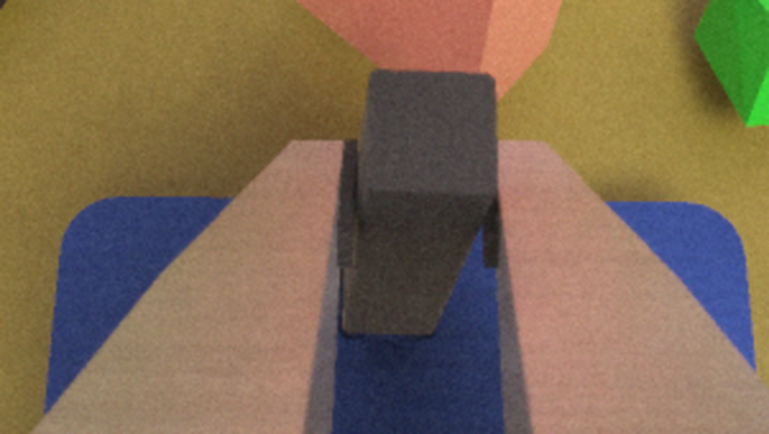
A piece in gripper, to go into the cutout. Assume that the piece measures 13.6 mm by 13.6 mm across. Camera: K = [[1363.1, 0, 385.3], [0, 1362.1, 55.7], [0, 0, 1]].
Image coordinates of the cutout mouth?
(386, 291)
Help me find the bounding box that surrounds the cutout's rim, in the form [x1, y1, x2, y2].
[337, 243, 435, 340]
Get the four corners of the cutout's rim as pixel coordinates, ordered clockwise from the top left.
(339, 243), (435, 244), (435, 340), (337, 339)
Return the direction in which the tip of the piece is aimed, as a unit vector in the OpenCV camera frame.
[-0.07, 0.41, 0.91]
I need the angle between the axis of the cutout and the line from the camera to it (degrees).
12 degrees
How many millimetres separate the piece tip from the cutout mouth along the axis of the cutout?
Unclear when looking along the axis: about 0 to 17 mm. A look from the side would help.
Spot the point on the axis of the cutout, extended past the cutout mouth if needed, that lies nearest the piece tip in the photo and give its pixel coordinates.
(387, 277)
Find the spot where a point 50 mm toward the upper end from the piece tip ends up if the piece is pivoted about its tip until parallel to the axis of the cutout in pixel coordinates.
(394, 195)
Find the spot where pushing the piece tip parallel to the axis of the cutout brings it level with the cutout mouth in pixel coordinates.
(388, 302)
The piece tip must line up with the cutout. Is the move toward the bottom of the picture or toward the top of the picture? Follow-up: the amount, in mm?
Up, 2 mm
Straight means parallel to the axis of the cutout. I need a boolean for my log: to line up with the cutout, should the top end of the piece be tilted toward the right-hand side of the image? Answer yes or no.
no
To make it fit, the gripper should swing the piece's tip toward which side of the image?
Right
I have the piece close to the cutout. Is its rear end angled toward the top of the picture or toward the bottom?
Top
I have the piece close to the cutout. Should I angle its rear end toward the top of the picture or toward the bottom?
Bottom
